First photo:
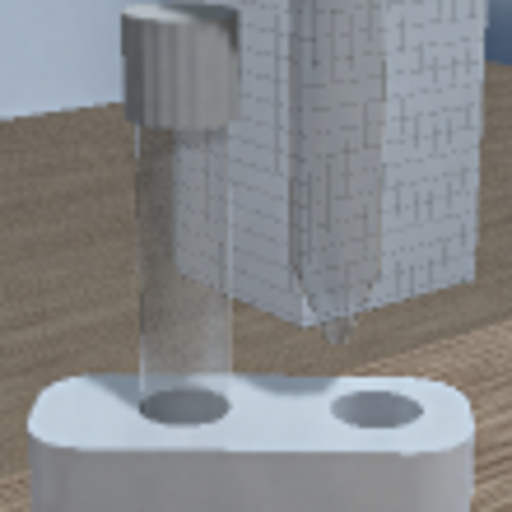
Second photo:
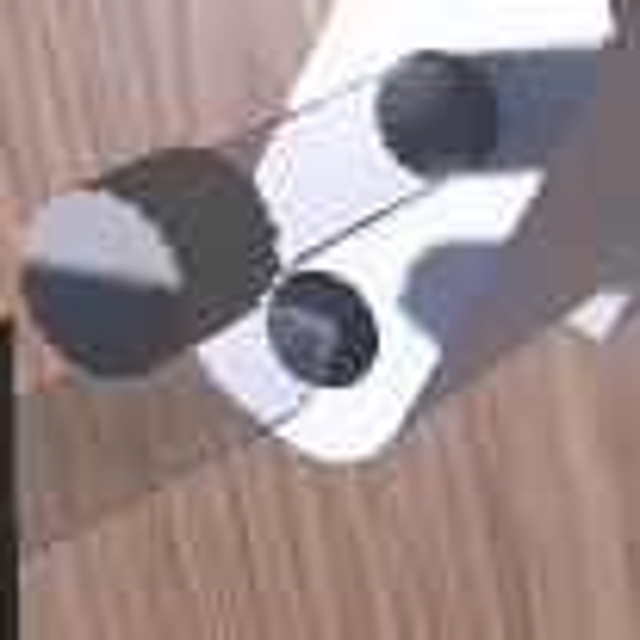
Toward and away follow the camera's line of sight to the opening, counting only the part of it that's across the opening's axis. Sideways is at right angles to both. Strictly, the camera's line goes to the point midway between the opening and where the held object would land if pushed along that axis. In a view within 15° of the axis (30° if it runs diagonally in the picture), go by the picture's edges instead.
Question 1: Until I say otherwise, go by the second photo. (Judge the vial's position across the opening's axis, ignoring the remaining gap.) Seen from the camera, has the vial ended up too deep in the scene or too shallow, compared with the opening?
Too shallow

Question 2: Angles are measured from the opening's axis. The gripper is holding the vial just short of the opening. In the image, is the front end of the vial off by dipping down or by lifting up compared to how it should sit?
down

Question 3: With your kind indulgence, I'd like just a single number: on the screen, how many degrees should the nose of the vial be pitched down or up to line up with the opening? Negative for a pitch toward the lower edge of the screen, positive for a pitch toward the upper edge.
+3°
